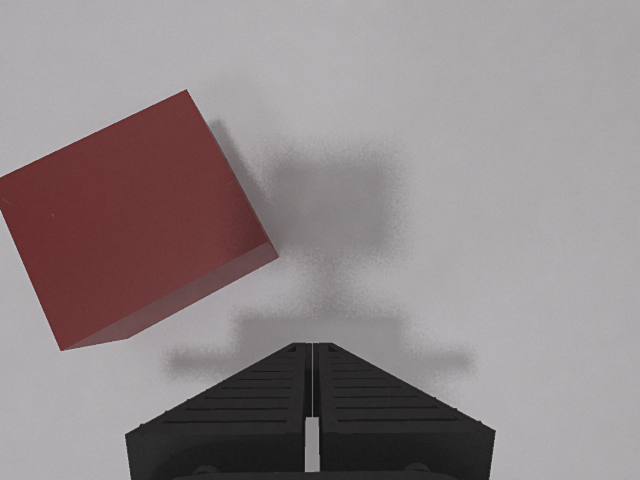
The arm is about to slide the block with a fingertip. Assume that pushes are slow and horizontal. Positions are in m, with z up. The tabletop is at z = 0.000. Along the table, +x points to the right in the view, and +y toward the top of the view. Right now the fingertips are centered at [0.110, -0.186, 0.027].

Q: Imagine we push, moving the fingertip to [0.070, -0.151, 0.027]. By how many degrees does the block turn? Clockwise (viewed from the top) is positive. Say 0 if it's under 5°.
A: 0

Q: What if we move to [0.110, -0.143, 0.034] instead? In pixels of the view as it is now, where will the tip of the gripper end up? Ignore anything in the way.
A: [312, 224]

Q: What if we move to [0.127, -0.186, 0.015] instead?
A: [360, 359]

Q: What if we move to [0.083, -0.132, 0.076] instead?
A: [182, 128]

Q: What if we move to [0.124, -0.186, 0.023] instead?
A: [354, 363]

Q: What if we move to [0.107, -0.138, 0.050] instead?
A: [299, 194]

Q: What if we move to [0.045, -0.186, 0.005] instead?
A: [134, 356]
